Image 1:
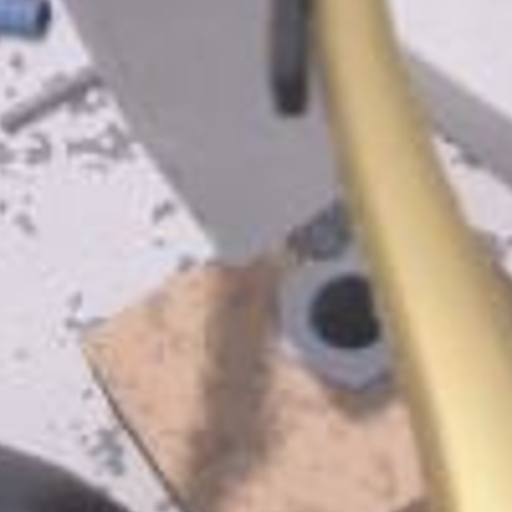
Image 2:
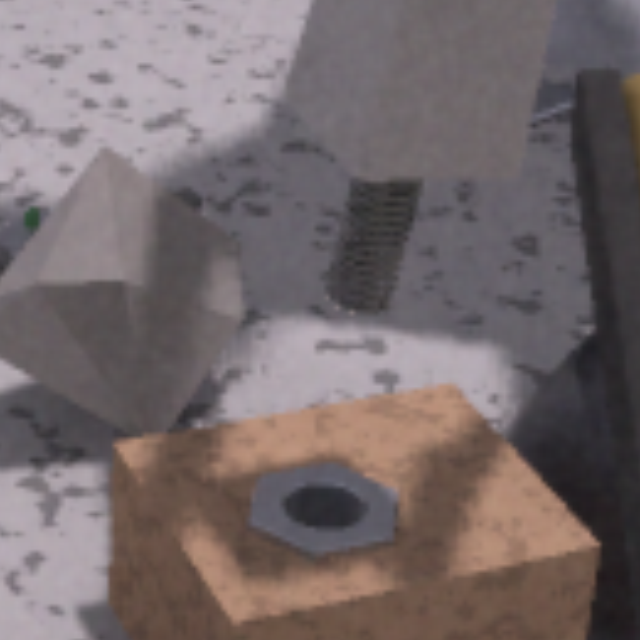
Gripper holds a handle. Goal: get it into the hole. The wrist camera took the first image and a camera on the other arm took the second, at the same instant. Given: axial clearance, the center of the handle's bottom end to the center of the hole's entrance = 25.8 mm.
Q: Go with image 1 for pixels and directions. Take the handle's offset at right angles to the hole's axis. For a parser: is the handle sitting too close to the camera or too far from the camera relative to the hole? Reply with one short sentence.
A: It is too close to the camera.

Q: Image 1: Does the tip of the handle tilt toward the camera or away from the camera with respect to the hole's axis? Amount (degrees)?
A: 0 deg
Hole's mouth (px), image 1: x=351, y=310
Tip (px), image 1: x=321, y=230
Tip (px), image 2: x=356, y=299
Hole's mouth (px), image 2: x=324, y=504
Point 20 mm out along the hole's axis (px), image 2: x=336, y=356
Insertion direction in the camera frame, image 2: [-0.05, 0.89, 0.45]
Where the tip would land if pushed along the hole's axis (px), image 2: x=340, y=491
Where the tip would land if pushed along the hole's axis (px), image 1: x=339, y=335
